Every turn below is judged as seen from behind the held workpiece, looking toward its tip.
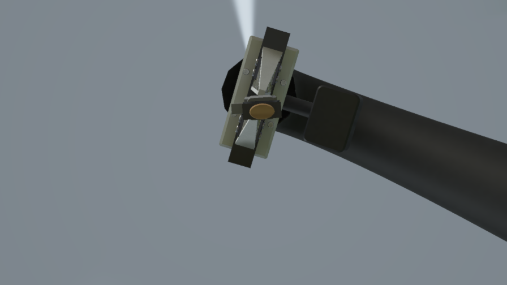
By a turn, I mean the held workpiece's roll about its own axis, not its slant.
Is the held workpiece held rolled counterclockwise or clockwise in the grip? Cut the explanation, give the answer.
Clockwise

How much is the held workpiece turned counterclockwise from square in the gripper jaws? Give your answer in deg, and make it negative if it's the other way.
-20
